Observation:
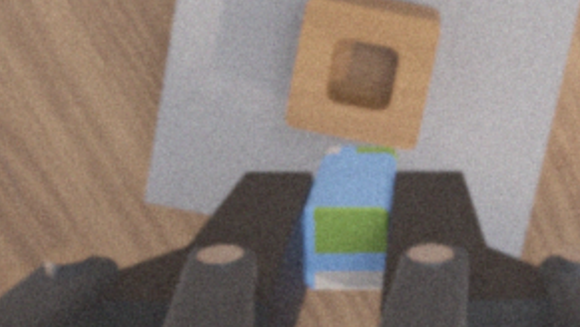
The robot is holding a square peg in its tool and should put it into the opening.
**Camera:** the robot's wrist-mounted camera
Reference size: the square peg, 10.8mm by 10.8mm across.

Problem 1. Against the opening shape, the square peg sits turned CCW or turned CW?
CCW
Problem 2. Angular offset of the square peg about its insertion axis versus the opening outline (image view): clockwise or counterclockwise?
counterclockwise
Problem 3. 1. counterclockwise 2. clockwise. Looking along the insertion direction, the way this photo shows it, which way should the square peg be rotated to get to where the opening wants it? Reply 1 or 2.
2
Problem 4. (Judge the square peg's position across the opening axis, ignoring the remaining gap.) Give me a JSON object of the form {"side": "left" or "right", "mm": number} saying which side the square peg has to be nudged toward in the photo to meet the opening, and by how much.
{"side": "left", "mm": 2.5}
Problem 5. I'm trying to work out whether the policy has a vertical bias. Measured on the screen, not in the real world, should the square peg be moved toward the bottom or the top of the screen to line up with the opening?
Top
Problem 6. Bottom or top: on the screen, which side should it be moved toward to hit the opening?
top
